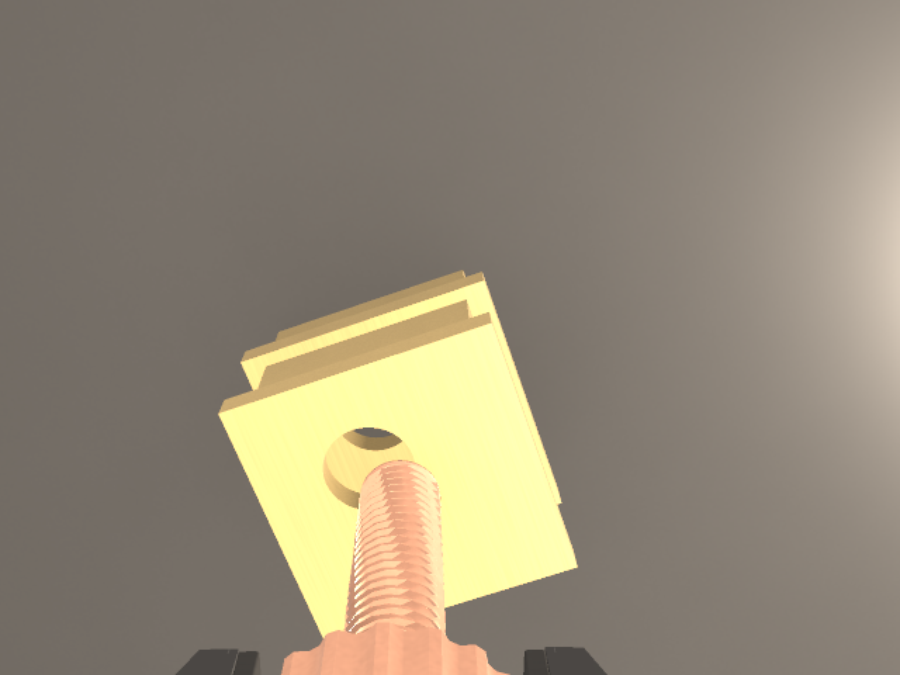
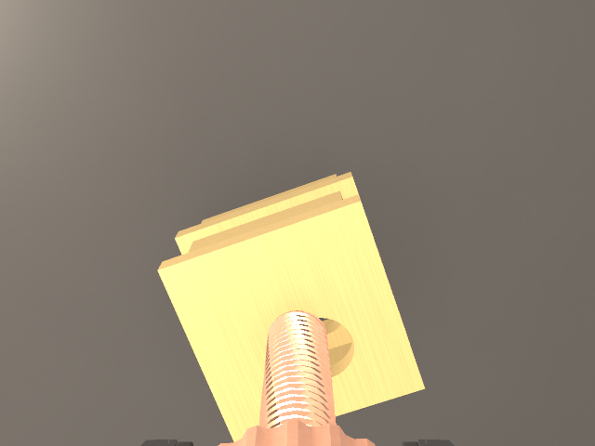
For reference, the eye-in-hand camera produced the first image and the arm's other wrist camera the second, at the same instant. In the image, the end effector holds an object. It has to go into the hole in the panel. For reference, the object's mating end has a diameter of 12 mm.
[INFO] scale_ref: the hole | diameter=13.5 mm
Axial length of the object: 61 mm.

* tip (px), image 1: x=400, y=494
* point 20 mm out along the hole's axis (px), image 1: x=361, y=542
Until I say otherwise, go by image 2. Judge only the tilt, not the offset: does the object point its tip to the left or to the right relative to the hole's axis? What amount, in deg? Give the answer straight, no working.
0.0 degrees
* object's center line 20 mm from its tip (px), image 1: x=397, y=571
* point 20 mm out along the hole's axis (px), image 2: x=324, y=403
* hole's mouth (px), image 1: x=369, y=469
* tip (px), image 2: x=297, y=336
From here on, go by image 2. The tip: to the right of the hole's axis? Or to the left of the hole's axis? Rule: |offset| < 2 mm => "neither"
left
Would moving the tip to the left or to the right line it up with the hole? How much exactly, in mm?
right, 4.4 mm
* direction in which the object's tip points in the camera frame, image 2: [0.00, -0.29, 0.96]
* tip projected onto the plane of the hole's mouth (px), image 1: x=400, y=489
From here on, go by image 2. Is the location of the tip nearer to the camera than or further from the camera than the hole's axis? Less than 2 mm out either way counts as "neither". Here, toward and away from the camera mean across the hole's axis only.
nearer
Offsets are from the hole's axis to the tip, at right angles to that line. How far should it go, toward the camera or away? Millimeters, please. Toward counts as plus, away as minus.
-3.5 mm
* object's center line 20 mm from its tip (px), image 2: x=297, y=390
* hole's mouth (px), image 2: x=320, y=348
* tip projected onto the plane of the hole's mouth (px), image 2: x=297, y=333
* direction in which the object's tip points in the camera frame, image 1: [-0.02, -0.35, 0.94]
